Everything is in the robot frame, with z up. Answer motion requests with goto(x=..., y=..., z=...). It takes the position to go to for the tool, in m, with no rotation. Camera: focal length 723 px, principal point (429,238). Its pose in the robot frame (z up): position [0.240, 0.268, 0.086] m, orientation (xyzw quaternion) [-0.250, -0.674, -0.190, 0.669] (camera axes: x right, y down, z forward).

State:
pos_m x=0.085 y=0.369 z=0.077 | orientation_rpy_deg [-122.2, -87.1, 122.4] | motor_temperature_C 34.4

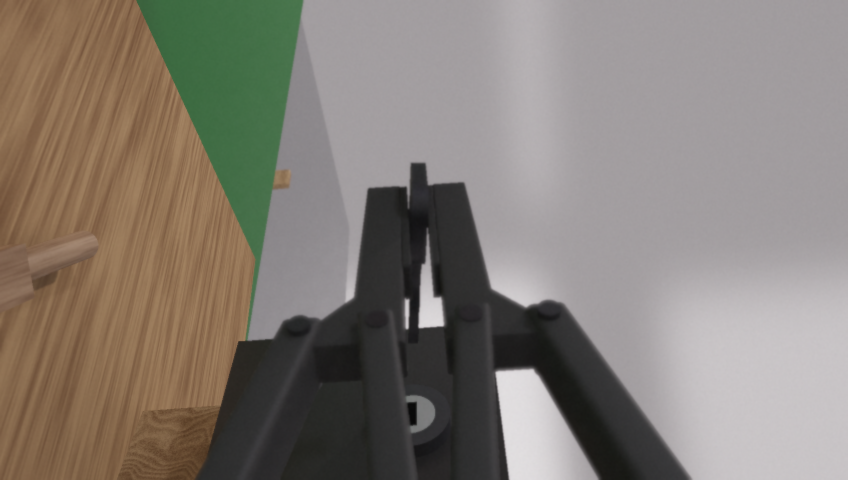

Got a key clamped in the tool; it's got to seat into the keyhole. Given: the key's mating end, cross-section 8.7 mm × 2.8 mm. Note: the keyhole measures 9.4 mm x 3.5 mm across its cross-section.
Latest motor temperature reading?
34.4 C

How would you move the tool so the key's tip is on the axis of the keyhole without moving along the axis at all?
goto(x=0.084, y=0.369, z=0.073)
